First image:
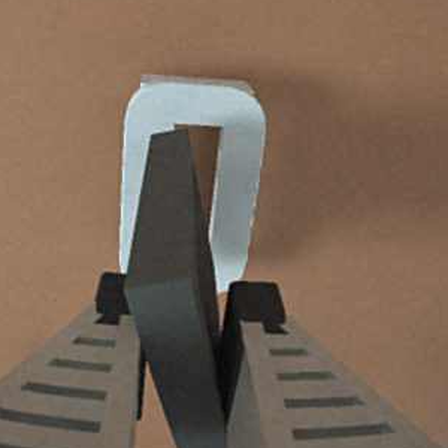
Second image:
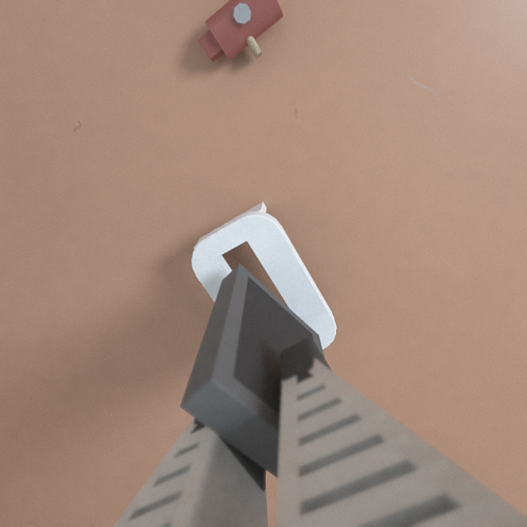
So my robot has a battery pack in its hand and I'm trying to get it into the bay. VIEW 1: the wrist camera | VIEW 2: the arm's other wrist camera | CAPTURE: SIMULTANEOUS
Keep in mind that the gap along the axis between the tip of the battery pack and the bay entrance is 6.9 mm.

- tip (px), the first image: [184, 204]
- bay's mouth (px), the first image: [191, 204]
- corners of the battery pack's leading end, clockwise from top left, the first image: [150, 133], [187, 127], [214, 267], [182, 272]
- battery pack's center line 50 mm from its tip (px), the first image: [186, 324]
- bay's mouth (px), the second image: [262, 297]
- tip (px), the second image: [271, 308]
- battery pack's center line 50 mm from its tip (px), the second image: [273, 397]
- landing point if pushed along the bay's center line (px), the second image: [272, 299]
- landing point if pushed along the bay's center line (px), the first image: [183, 194]

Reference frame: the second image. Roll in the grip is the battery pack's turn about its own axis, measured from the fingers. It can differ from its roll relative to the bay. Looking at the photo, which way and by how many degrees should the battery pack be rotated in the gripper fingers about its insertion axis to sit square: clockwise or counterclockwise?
clockwise, 15°

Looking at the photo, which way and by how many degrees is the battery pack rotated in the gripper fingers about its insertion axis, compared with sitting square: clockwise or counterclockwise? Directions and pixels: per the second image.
counterclockwise, 15°

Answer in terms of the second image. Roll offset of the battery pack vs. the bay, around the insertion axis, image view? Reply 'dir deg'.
ccw 15

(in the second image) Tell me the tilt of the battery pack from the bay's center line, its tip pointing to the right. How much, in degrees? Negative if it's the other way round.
-1

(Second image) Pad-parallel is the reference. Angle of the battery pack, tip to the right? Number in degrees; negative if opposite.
0

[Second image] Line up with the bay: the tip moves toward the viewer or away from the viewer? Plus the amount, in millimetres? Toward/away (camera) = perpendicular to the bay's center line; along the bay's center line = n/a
toward, 1.0 mm

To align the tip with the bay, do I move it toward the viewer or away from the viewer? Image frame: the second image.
toward

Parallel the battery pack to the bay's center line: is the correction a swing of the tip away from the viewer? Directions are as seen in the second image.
no
